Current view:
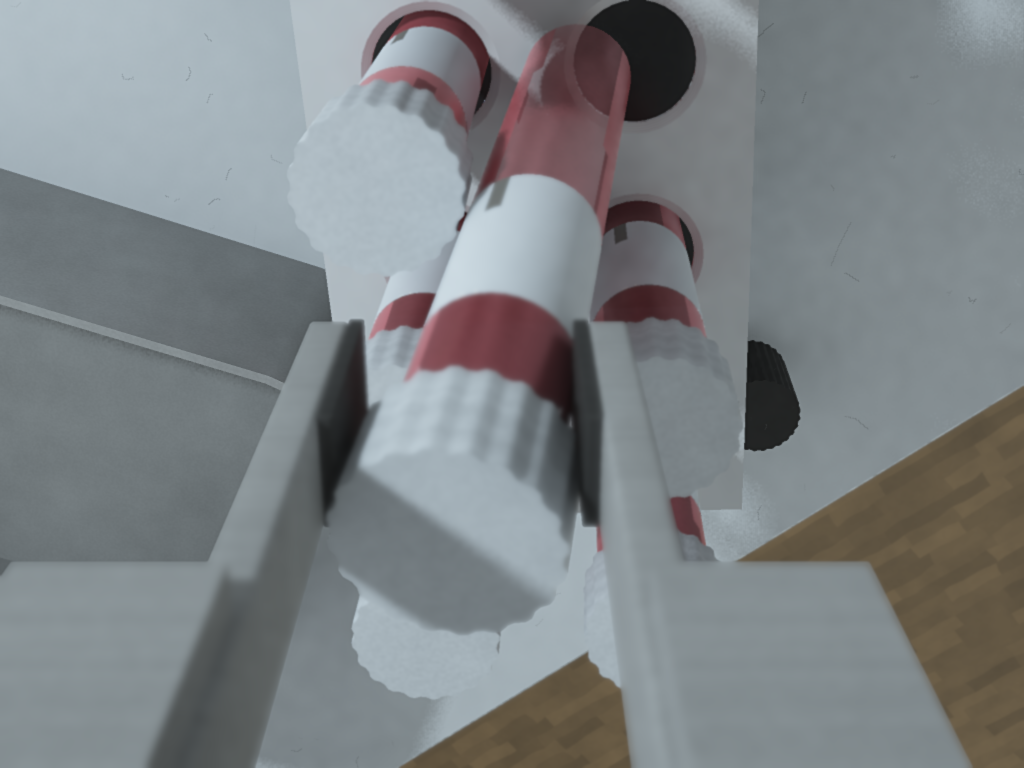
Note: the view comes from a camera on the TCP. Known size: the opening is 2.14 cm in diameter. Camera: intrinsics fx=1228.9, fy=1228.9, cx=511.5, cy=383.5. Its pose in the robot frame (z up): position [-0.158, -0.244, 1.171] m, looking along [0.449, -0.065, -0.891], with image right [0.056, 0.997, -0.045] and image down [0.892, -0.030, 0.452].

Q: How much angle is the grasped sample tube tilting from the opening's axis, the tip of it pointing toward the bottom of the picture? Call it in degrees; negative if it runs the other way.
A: -8

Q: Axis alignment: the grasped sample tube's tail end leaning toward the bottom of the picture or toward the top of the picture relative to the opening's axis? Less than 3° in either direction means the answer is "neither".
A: Down

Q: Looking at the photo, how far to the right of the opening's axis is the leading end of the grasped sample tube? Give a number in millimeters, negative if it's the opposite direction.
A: -10

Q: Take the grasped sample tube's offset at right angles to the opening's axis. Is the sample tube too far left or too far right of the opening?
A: left

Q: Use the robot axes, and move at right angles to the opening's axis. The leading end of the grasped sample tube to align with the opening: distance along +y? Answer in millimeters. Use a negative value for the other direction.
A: 10

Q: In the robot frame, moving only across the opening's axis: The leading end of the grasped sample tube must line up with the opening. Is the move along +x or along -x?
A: -x

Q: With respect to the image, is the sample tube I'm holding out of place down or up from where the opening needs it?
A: down

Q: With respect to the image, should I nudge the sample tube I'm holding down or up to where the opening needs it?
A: up

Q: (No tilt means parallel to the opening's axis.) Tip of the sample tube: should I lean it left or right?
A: Left.

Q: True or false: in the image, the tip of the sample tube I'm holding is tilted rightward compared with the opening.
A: True

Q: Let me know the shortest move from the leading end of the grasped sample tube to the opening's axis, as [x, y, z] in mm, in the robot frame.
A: [-0.7, 10.0, 0.0]

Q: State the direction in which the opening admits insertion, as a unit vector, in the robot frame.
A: [0.00, 0.00, -1.00]

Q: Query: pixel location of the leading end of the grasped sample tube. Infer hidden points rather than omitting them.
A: (577, 74)

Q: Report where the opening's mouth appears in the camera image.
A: (635, 63)

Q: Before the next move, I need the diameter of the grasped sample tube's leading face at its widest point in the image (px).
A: 95

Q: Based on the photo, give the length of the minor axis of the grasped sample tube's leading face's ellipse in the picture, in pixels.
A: 91

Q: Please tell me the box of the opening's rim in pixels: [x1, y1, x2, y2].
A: [573, 0, 696, 124]

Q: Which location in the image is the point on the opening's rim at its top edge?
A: (637, 0)

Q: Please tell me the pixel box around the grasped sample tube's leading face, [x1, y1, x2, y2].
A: [530, 27, 625, 119]

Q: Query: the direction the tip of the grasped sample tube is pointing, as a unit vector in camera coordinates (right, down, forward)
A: [0.14, -0.57, 0.81]

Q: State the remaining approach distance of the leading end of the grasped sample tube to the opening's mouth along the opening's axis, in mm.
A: Can't tell exactly from nearly end-on: roughly 0 to 10 mm. A side view would settle it.

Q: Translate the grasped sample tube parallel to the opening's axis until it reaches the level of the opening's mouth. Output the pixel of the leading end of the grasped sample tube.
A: (577, 70)
